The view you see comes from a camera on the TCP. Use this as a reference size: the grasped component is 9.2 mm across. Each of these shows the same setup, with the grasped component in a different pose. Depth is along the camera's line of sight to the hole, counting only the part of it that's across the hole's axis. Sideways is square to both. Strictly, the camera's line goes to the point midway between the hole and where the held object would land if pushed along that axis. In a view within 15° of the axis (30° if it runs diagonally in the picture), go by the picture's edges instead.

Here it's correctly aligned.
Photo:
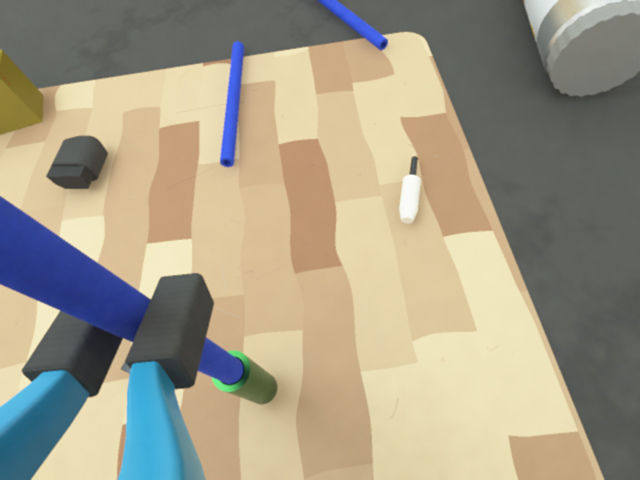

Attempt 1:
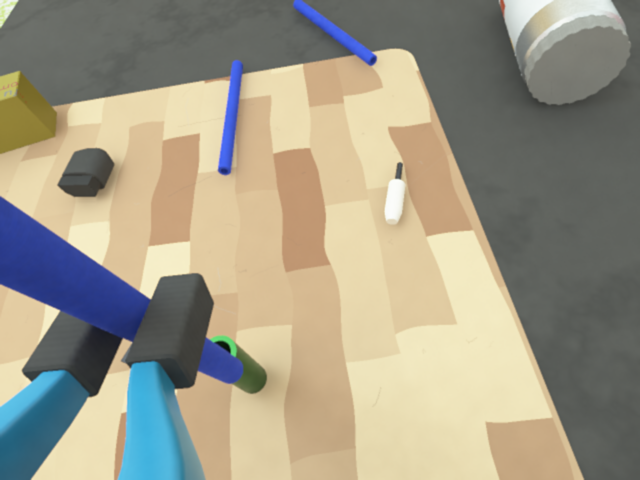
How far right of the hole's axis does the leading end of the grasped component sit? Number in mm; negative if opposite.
9

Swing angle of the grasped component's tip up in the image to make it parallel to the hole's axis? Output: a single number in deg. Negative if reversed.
-3

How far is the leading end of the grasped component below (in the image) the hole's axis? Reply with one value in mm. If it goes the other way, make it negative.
8
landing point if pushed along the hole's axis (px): (237, 374)

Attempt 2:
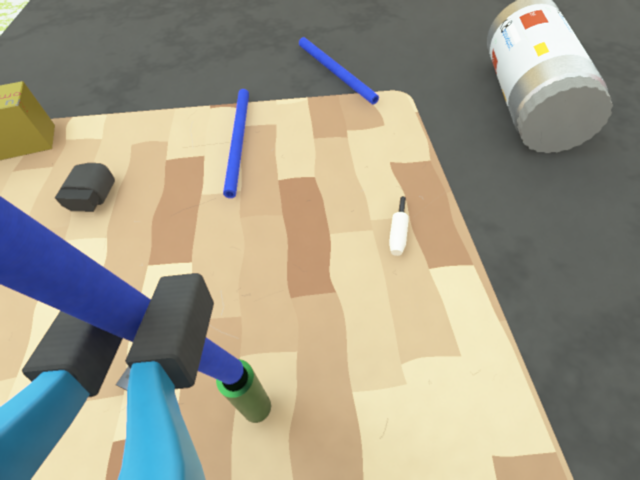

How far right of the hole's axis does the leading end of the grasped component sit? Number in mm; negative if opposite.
0

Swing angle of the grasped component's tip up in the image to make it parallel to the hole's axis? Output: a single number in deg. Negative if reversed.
-7

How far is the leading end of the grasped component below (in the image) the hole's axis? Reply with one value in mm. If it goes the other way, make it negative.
0
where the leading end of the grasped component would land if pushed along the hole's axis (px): (236, 377)

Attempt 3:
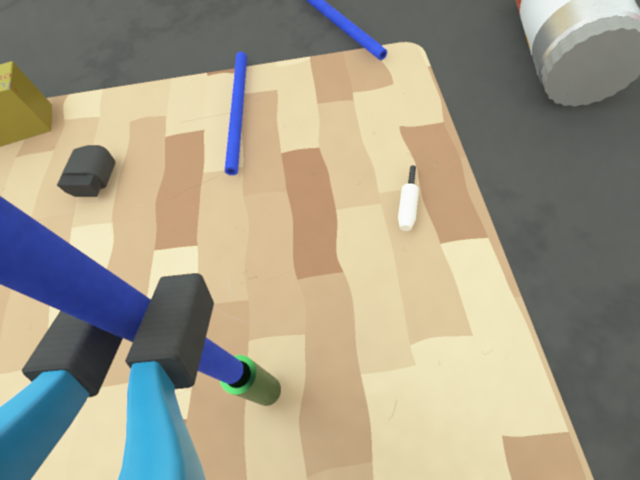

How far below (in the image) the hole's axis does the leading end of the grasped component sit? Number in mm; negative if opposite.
0

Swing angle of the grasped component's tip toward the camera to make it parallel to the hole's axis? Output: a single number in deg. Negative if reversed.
0

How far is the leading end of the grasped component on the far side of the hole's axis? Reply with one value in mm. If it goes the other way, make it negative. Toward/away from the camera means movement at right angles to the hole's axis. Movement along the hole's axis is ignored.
0
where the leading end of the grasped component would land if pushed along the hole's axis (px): (237, 374)

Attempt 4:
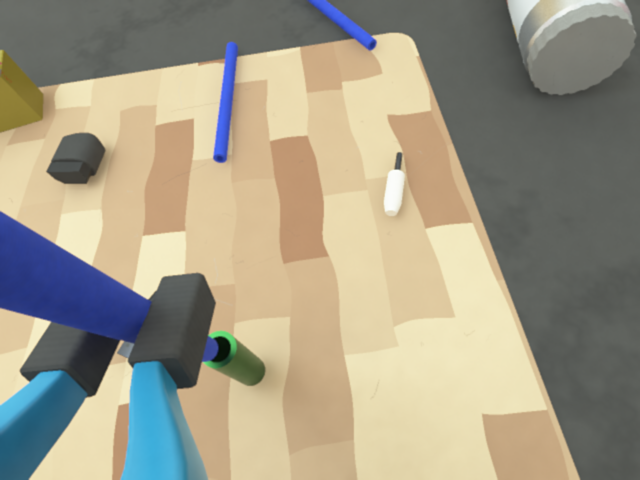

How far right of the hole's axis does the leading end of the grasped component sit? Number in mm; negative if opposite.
-3

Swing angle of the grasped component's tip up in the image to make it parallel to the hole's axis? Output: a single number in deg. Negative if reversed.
-7

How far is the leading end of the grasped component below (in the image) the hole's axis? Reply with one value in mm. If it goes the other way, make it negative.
1
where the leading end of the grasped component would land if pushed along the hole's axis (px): (211, 352)

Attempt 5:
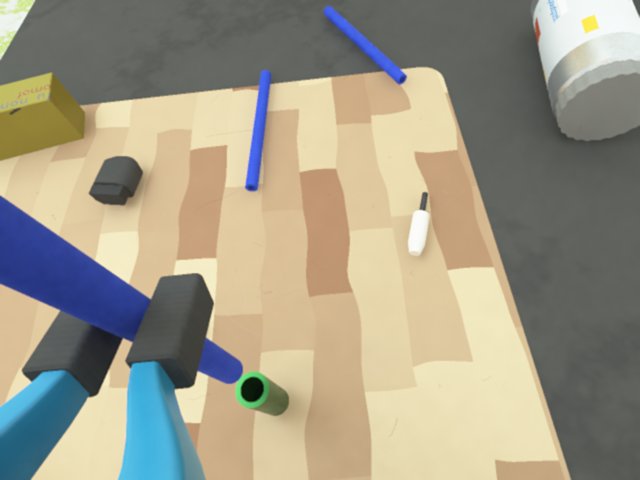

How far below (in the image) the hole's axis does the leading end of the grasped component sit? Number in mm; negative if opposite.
-2

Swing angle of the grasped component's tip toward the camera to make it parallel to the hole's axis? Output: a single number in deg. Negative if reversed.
0

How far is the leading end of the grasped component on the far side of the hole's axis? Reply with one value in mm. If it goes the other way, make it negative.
3
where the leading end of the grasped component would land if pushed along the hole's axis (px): (249, 381)

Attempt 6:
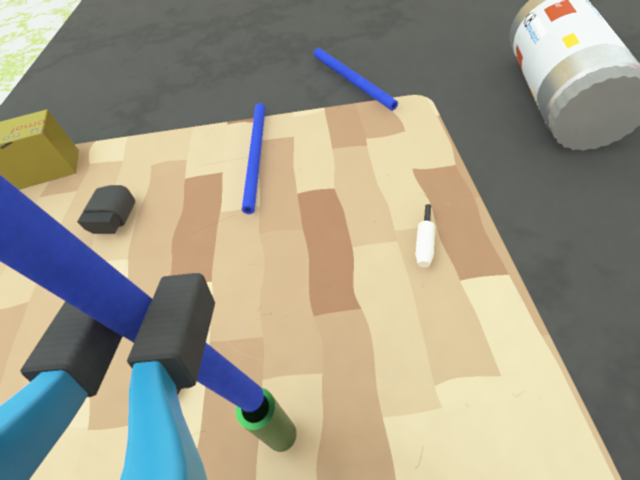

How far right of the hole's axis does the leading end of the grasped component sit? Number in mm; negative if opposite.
0

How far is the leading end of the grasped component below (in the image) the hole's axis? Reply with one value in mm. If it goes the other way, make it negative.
-1
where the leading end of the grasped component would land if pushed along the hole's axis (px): (256, 403)

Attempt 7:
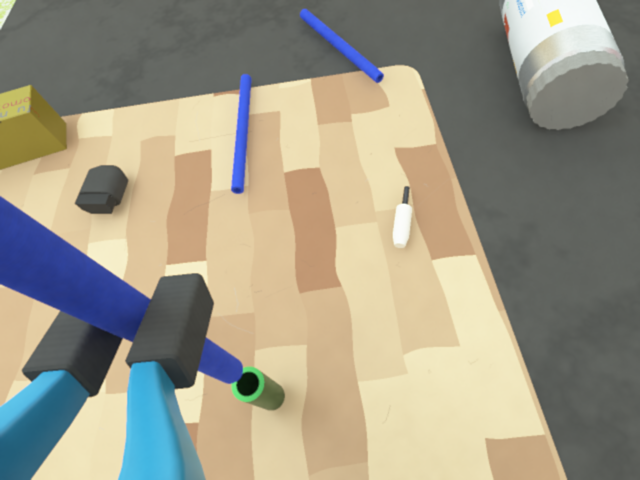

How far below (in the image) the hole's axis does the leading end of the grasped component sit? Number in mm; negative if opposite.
-1

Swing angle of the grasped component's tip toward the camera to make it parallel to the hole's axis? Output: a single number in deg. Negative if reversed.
0

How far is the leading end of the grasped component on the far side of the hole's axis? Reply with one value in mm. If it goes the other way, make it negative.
-1
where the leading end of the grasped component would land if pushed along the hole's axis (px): (251, 381)
